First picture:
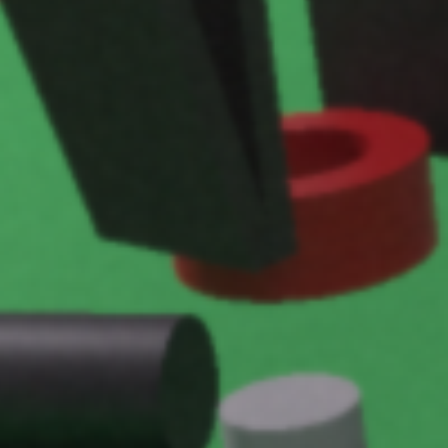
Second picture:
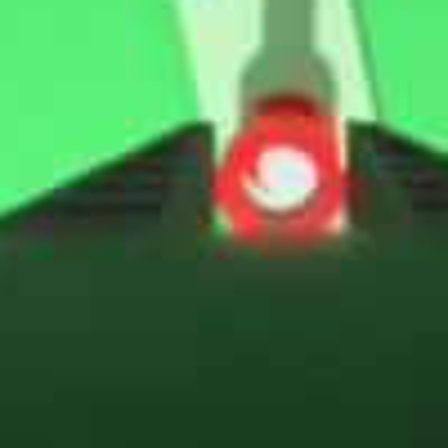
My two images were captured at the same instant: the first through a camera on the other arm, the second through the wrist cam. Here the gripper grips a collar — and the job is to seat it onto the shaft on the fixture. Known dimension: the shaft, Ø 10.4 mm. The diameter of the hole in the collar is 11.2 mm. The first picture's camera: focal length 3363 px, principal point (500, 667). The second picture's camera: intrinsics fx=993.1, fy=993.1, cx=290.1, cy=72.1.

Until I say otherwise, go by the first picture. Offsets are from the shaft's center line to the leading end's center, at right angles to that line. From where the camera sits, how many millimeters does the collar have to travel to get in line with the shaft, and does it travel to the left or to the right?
2.8 mm, to the left
